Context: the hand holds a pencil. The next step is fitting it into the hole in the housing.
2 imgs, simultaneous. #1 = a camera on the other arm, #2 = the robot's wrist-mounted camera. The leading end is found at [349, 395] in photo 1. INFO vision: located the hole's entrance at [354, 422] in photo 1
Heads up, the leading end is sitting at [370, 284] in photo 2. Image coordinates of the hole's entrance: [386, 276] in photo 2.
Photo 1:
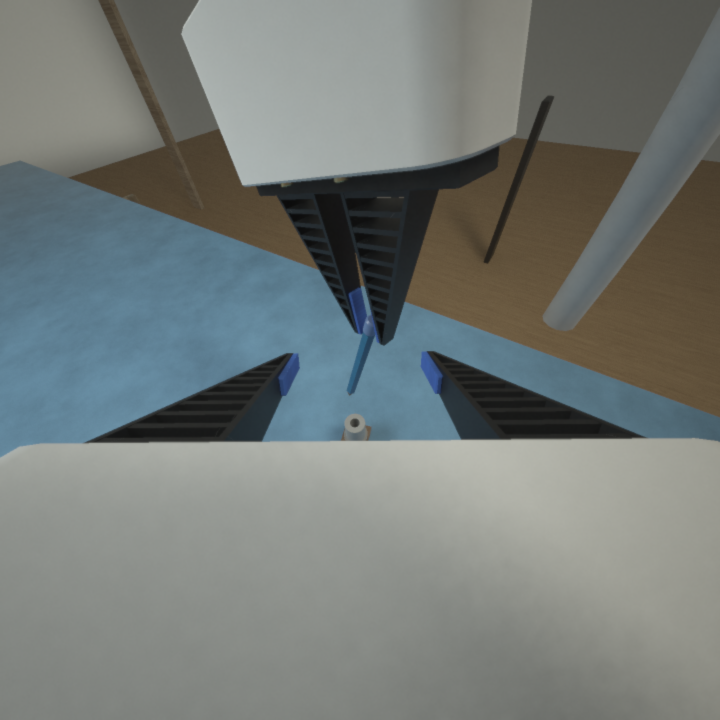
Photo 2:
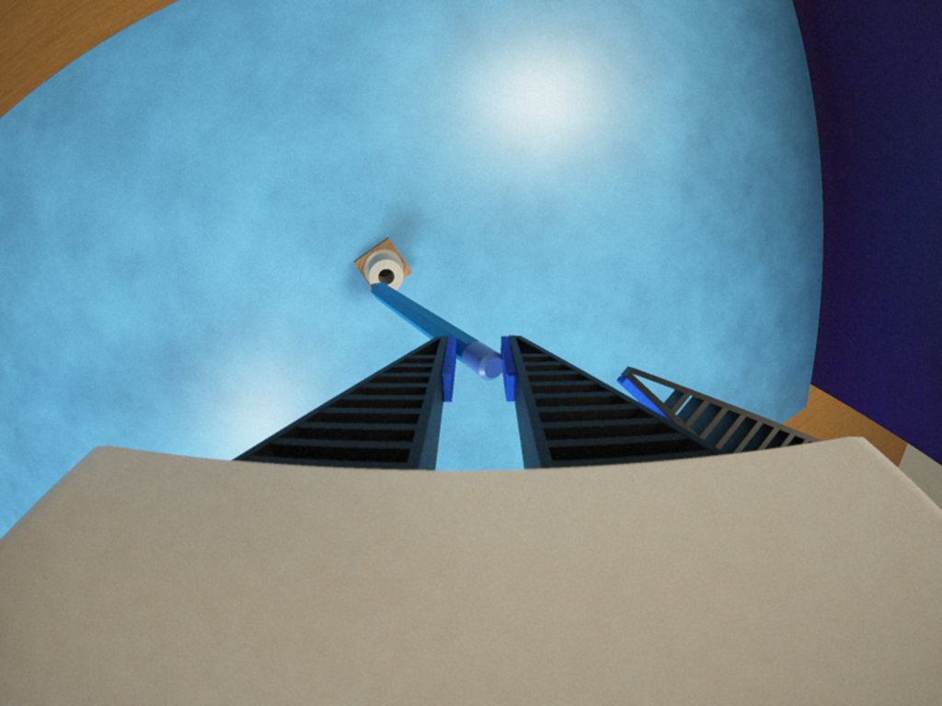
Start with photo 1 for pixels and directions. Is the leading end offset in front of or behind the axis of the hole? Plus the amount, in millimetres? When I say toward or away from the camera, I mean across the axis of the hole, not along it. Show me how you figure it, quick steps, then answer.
Photo 1: leading end at [349, 395], hole at [354, 422]
Photo 2: leading end at [370, 284], hole at [386, 276]
Let g be the gap along the axis, d the offset away from photo 1's camera, and s the offset to the right in photo 1
s ≈ -2.8 mm
In photo 1 it looks 22.6 mm out along the axis: 0.44 g + 0.9 d + 0.01 s = 22.6
In photo 2 it looks 1.0 mm out along the axis: 0.21 g - 0.79 d - 0.58 s = 1.0
Solving: g = 32.3 mm, d = 9.4 mm
So: 9.4 mm behind
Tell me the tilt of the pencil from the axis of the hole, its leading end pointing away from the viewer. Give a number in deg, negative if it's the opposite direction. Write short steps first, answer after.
Leading end at [349, 395]
50 mm back along its center line: [357, 369]
If it were straight, that would be at [345, 357]
The difference has a component of 11.2 px toward the viewer
At about 1.15 px/mm, that's 11.2 / 1.15 = 9.7 mm
Its back end leans asin(9.7 / 50) = 11° that way, so its leading end points away from the viewer
So: +11
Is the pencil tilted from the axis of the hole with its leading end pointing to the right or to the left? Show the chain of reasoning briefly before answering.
Leading end at [349, 395]
50 mm back along its center line: [357, 369]
If it were straight, that would be at [345, 357]
The difference has a component of 11.0 px to the right
At about 1.46 px/mm, that's 11.0 / 1.46 = 7.5 mm
Its back end leans asin(7.5 / 50) = 9° that way, so its leading end points to the left
So: left
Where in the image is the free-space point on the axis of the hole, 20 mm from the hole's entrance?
[354, 412]
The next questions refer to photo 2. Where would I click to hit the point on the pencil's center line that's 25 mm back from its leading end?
[388, 296]
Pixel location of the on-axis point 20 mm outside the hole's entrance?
[389, 284]
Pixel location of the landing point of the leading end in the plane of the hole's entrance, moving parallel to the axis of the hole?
[368, 271]
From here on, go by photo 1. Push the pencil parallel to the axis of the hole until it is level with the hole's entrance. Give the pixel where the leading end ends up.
[350, 413]
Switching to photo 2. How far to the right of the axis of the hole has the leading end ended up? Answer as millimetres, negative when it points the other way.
-9.2
